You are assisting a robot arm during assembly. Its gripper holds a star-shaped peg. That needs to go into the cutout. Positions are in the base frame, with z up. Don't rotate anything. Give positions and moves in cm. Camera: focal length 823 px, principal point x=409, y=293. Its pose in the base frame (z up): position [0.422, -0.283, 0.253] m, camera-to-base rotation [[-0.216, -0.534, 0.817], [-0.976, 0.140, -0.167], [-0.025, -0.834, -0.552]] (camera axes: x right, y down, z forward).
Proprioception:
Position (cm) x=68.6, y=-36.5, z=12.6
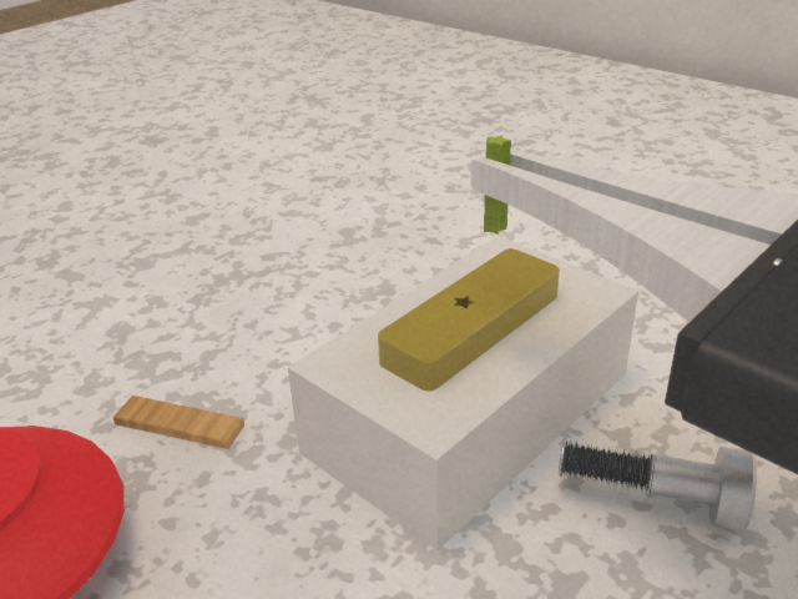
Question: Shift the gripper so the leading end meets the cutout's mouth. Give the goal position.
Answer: x=69.9, y=-35.7, z=8.6
